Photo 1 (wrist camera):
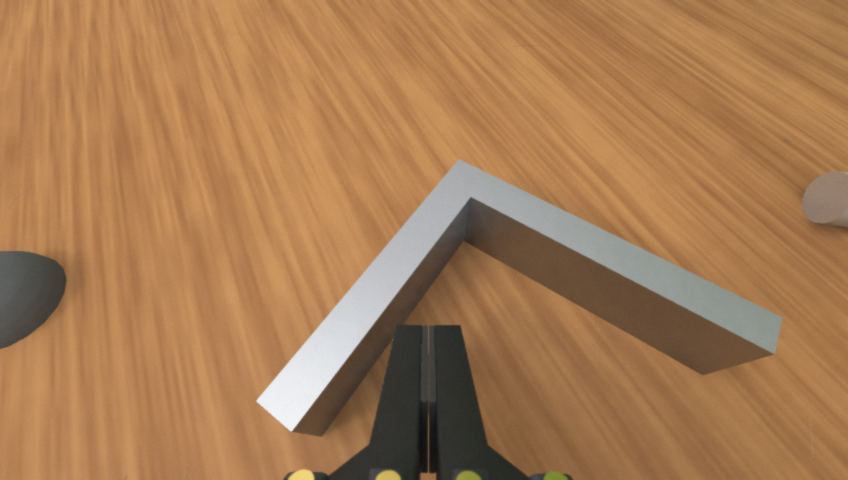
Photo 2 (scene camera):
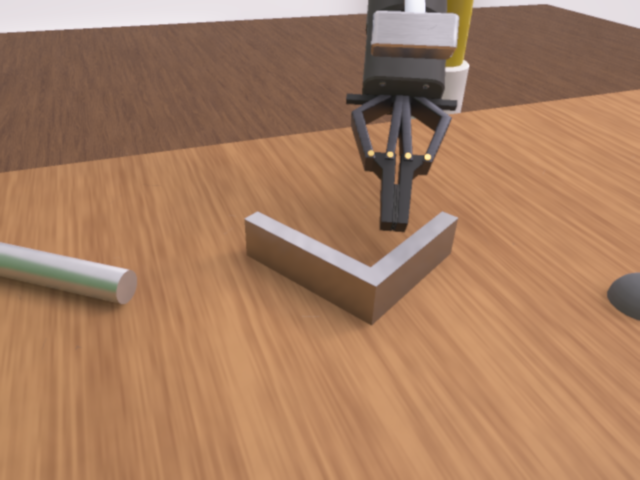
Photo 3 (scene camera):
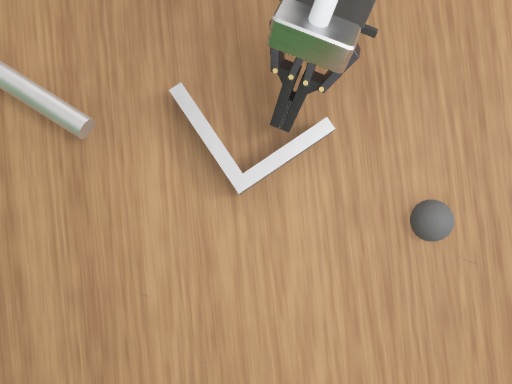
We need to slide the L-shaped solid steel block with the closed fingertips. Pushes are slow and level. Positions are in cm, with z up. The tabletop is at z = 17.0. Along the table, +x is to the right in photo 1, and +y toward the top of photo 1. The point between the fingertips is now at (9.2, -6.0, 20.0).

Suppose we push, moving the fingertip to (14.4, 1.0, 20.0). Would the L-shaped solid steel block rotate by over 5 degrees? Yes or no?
No
